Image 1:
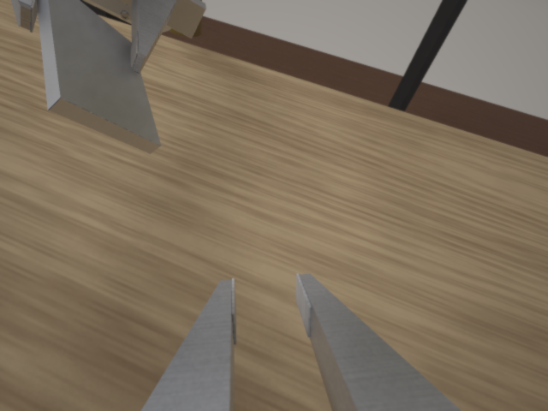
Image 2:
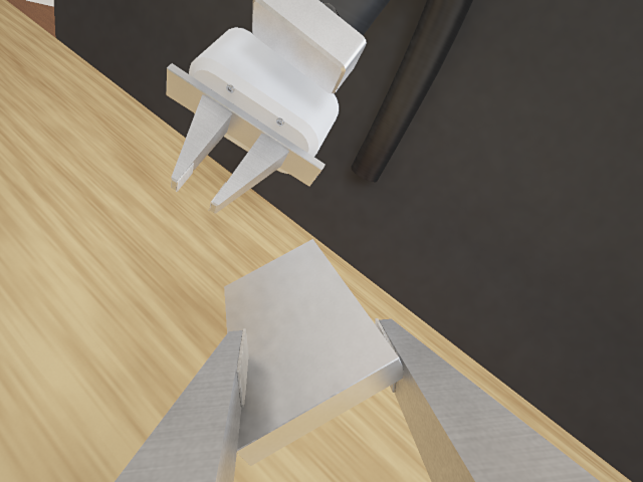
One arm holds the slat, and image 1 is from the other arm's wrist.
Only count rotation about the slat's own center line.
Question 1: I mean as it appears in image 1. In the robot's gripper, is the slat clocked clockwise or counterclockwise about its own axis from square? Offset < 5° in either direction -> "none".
Clockwise
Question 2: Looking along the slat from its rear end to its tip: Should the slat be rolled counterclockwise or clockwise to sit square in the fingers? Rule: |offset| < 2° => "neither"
Clockwise
